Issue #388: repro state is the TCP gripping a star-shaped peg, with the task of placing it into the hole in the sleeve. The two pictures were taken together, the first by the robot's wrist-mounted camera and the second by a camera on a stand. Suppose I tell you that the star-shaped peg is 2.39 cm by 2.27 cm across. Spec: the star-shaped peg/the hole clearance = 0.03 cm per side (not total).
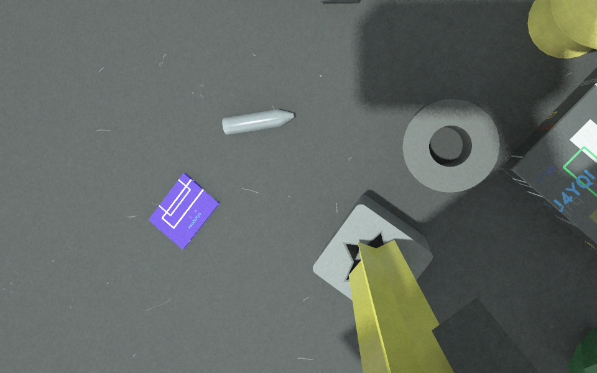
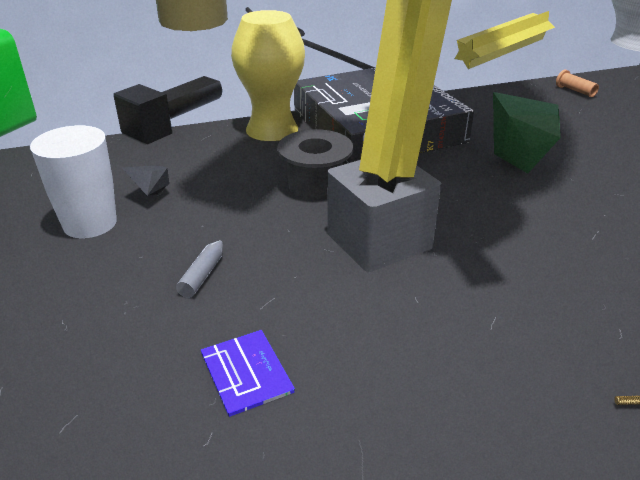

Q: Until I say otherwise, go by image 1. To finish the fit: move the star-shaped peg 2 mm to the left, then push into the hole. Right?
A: Not yet. Tilt the star-shaped peg's back end 7 degrees to the left and 4 degrees toward the top of the picture, pivoting on its tip. Roll it 16 degrees anticlockwise, as seen from its back end. Then make that move, and slide it straight in.
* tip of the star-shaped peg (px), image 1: (377, 264)
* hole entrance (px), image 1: (371, 262)
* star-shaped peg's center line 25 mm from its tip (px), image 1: (384, 287)
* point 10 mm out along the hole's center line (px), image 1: (370, 269)
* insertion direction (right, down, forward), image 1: [0.18, -0.09, 0.98]
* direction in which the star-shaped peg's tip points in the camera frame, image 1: [0.05, -0.16, 0.98]
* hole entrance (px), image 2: (383, 176)
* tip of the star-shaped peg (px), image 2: (385, 170)
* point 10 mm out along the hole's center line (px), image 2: (385, 156)
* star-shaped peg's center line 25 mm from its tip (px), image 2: (396, 116)
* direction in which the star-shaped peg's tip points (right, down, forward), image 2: [-0.11, 0.85, 0.51]
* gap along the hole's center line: 2 mm
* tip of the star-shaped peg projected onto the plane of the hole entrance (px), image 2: (385, 174)
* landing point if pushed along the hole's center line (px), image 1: (377, 263)

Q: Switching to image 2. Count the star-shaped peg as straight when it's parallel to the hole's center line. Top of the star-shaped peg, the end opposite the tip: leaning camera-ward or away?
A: Away

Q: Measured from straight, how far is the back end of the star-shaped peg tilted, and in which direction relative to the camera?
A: 6°, away from the camera
